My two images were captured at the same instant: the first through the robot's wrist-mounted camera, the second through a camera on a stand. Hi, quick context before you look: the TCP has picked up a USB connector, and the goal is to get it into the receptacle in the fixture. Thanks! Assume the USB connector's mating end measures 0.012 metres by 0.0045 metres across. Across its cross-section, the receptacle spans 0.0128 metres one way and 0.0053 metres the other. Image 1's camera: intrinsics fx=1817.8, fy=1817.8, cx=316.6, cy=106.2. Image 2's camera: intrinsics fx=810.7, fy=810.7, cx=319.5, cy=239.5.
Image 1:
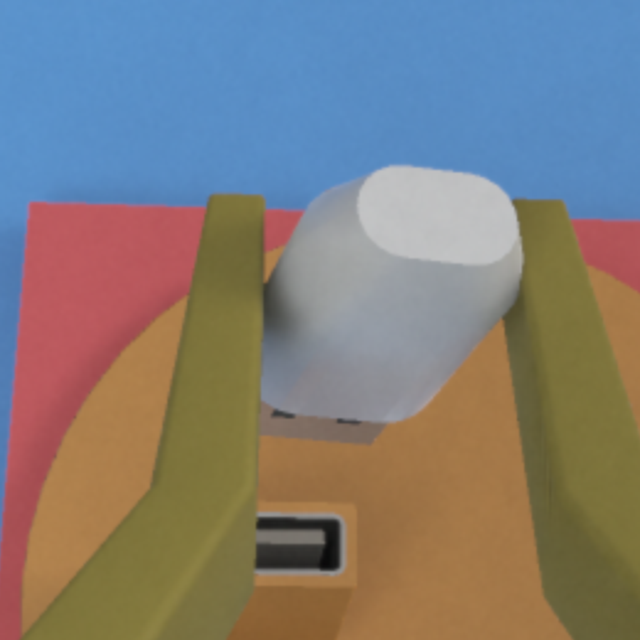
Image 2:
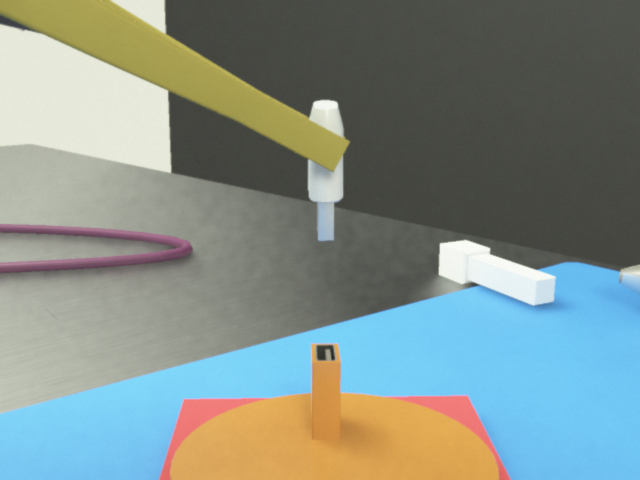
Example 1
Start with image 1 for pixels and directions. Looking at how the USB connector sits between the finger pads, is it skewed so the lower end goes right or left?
left
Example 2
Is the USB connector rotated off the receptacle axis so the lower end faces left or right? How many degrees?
left, 9.3°
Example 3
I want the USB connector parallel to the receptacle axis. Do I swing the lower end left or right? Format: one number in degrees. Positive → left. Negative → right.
-9.3
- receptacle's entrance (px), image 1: [276, 543]
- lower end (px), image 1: [300, 413]
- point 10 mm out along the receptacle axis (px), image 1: [282, 512]
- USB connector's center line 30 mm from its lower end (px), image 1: [403, 266]
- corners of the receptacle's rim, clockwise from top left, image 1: [213, 516], [340, 518], [341, 570], [211, 568]
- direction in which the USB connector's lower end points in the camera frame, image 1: [-0.24, 0.48, 0.85]
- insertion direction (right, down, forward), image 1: [-0.08, 0.50, 0.86]
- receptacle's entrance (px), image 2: [325, 352]
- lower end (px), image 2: [325, 233]
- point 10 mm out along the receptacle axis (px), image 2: [325, 321]
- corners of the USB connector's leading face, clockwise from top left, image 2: [317, 225], [332, 225], [333, 240], [318, 241]
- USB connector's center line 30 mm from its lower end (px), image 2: [325, 133]
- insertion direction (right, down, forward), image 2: [0.00, 0.97, 0.23]
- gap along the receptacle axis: 37.2 mm
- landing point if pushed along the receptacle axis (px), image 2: [324, 352]
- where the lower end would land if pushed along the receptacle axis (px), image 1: [275, 545]
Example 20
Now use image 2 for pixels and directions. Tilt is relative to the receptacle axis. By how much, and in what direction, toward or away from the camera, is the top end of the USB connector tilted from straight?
9.4° toward the camera
